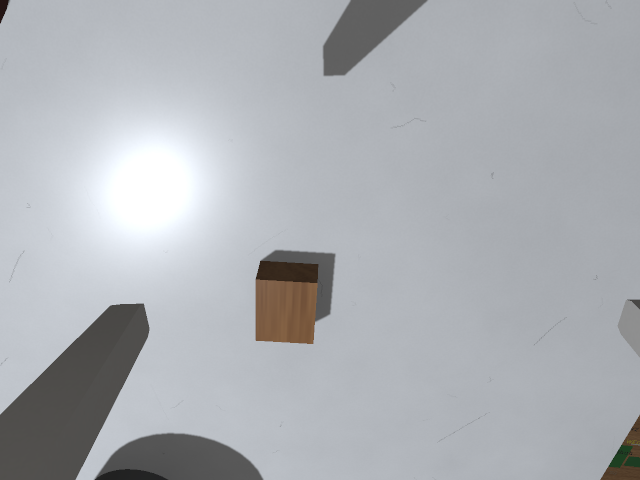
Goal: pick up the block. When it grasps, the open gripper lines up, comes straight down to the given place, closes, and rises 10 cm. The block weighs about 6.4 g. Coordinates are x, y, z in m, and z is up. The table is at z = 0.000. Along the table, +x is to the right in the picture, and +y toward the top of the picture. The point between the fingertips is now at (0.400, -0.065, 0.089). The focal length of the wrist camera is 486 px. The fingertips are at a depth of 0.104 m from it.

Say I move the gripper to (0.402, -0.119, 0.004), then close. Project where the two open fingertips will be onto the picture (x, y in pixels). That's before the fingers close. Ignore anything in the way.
(238, 300) and (478, 298)

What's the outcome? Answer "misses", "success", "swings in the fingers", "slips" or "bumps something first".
success

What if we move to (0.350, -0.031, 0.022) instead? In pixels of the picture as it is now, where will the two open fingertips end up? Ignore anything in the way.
(38, 94) and (365, 87)

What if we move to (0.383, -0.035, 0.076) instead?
(65, 163) and (543, 155)
